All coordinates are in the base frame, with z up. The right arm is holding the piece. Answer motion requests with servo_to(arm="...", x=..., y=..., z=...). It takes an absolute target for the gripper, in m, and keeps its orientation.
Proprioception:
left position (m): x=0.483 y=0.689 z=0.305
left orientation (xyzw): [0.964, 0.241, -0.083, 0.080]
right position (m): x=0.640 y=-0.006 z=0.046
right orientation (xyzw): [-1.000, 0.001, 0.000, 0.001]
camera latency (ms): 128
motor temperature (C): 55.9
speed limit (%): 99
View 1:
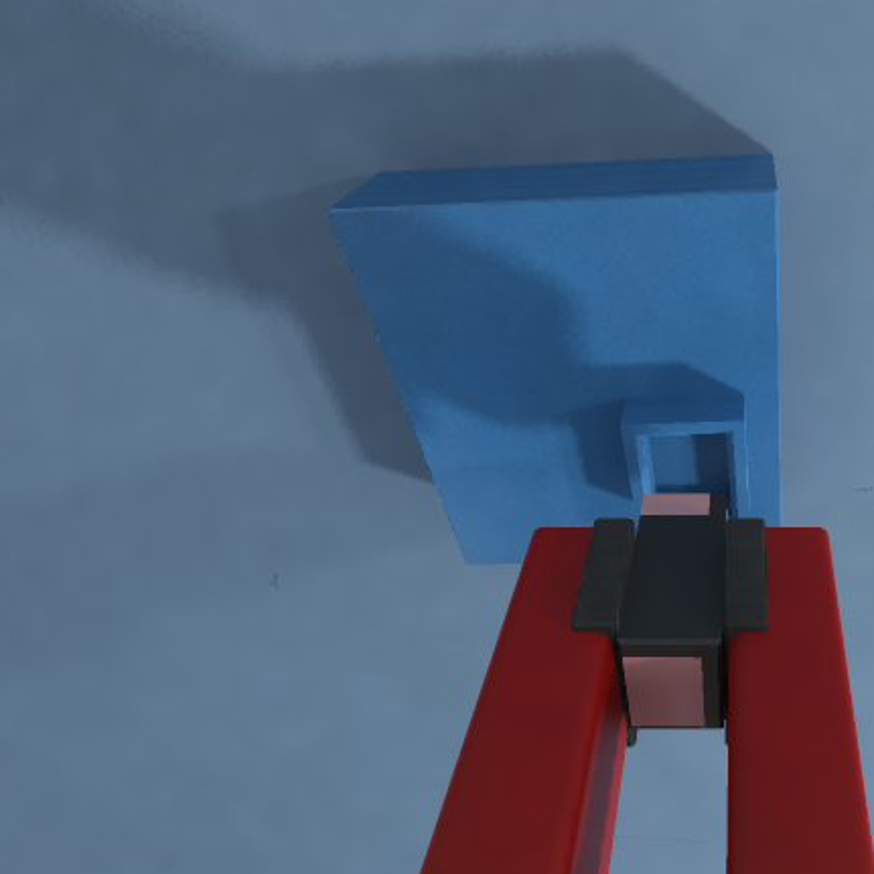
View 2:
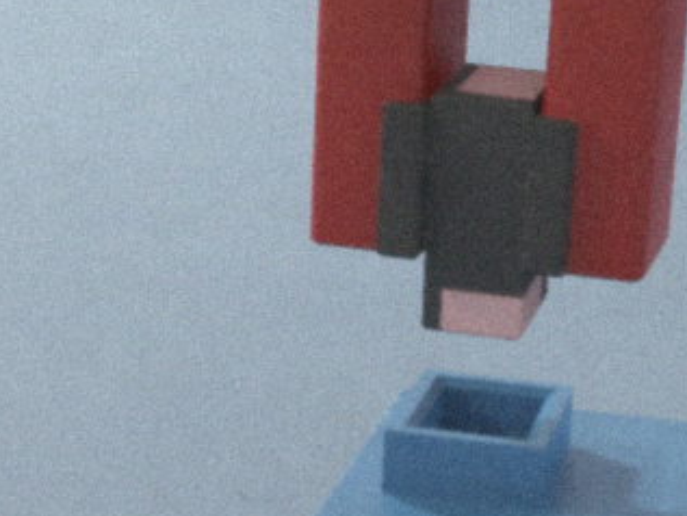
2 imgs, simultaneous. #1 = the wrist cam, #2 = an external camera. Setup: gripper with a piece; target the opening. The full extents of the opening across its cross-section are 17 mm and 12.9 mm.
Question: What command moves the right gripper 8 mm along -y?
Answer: servo_to(arm="right", x=0.640, y=-0.014, z=0.046)
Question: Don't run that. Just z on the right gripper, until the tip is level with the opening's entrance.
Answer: servo_to(arm="right", x=0.640, y=-0.006, z=0.035)
